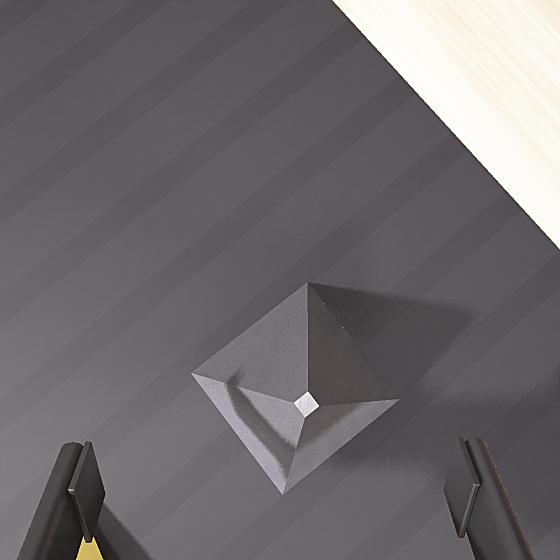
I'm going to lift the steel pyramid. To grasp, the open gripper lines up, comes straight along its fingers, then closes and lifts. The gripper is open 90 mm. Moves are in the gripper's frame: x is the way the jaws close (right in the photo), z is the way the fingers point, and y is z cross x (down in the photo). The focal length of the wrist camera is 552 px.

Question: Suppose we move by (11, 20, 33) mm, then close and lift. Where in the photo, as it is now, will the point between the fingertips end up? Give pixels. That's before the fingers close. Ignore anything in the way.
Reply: (306, 422)

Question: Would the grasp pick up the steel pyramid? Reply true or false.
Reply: false

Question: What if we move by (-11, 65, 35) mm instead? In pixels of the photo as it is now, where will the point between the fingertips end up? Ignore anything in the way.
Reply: (245, 504)

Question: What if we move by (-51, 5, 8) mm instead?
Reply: (87, 457)
